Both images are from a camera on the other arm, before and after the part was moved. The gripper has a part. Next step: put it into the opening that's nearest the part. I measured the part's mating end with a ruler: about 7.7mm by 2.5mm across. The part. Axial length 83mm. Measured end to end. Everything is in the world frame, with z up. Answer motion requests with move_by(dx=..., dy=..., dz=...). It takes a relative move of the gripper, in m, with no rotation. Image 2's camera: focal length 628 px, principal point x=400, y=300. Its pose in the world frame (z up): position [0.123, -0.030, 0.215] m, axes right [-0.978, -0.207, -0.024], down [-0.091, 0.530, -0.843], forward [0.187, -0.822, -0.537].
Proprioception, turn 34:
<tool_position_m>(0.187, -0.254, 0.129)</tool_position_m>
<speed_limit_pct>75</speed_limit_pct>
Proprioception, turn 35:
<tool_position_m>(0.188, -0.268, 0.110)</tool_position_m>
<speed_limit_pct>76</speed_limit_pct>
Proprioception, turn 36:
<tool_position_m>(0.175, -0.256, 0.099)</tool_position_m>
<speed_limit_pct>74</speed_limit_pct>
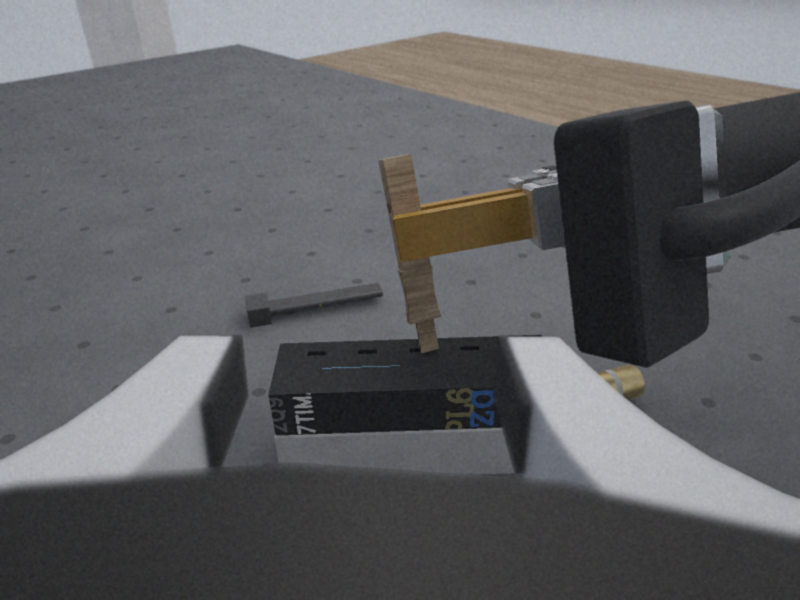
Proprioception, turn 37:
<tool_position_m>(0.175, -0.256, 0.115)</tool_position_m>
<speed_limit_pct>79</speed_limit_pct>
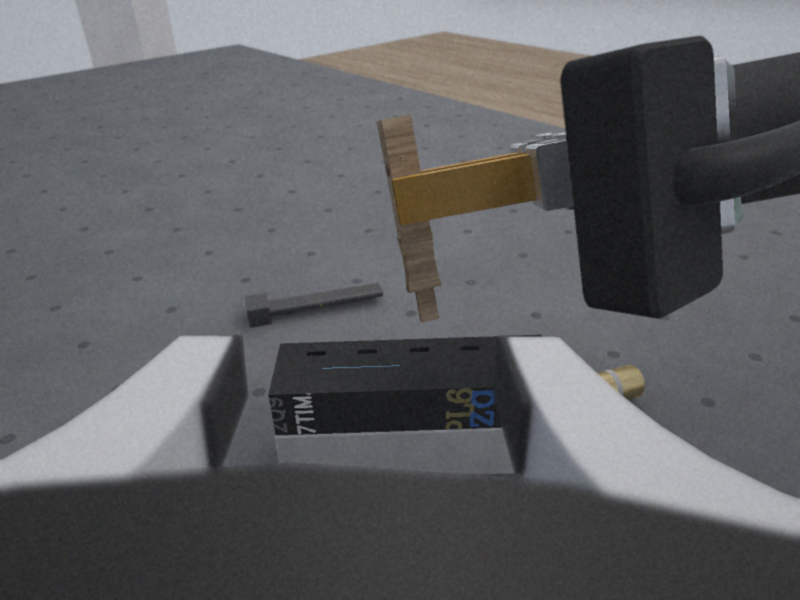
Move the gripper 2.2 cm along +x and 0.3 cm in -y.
move_by(dx=0.022, dy=-0.003, dz=0.000)
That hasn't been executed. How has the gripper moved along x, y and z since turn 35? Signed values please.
(-0.013, 0.012, 0.005)
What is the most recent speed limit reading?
79%
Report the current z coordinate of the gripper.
0.115
